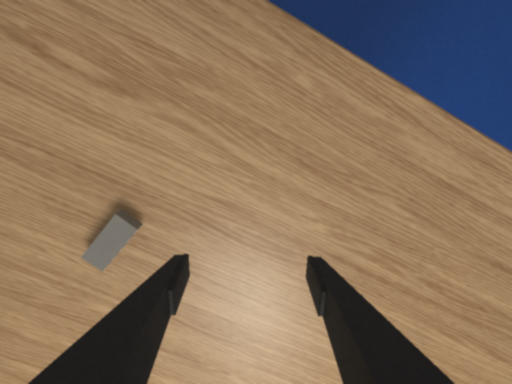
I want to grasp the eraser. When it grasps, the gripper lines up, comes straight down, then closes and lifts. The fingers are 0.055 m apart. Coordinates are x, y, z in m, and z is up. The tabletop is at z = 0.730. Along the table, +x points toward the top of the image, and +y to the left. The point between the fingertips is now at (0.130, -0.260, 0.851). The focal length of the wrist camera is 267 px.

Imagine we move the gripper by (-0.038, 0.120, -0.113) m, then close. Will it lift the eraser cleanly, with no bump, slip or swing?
Yes

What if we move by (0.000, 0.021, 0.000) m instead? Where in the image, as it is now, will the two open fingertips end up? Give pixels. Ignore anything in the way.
(143, 265) and (261, 266)

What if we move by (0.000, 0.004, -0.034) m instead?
(195, 233) and (288, 234)
